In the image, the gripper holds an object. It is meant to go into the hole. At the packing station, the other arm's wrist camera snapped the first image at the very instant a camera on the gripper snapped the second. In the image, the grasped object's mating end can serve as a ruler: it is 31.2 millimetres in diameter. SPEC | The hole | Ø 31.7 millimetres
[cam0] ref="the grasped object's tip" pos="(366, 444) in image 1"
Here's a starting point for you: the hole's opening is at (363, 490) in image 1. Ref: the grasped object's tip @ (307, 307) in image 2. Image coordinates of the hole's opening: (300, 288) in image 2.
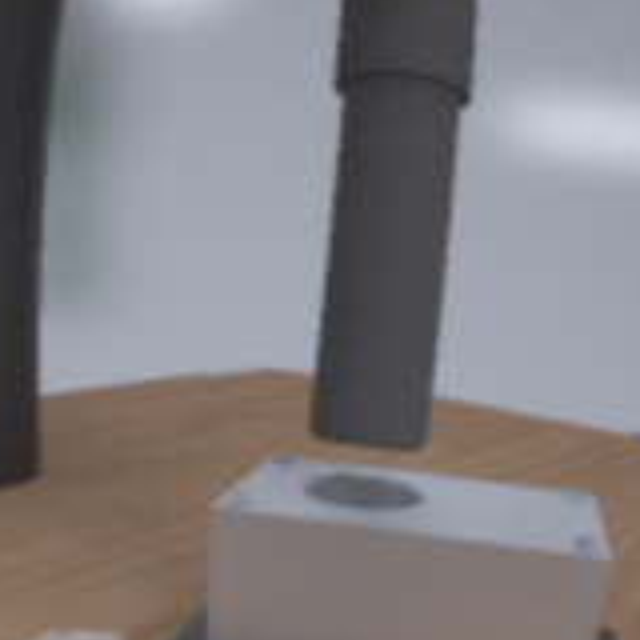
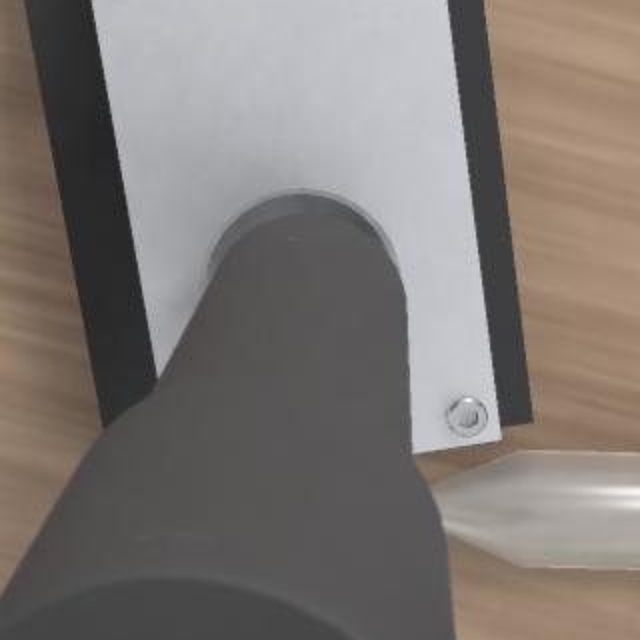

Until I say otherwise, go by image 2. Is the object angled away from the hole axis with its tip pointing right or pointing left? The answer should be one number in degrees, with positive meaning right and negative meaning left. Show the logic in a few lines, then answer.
Tip at (307, 307)
50 mm back along its center line: (284, 409)
If it were straight, that would be at (347, 409)
The difference has a component of 62.9 px left
At about 8.08 px/mm, that's 62.9 / 8.08 = 7.8 mm
Its tail end leans asin(7.8 / 50) = 9° that way, so its tip points right
Answer: 9

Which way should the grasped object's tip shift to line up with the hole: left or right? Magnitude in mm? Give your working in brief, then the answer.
Tip at (307, 307), hole at (300, 288)
Gap along the axis ≈ 12.7 mm
Pushed straight in, it lands at (300, 288)
Its miss has a component of 0.1 px left
Scale that way ≈ 5.99 px/mm
Offset = 0.1 / 5.99 = 0.0 mm
Answer: 0.0 mm

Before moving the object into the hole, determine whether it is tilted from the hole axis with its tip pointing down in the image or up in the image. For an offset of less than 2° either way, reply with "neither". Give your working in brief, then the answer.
Tip at (307, 307)
50 mm back along its center line: (284, 409)
If it were straight, that would be at (347, 409)
The difference has a component of 1.2 px down in the image
At about 7.71 px/mm, that's 1.2 / 7.71 = 0.2 mm
Its tail end leans asin(0.2 / 50) = 0° that way
Answer: neither

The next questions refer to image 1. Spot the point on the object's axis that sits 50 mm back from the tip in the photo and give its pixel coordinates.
(387, 253)

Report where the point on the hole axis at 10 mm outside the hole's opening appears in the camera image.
(366, 454)

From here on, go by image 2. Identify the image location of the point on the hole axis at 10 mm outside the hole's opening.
(305, 303)

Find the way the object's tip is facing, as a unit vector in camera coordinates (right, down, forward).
[0.16, -0.21, 0.97]

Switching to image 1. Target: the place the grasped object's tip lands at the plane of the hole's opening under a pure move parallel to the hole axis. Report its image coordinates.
(363, 490)
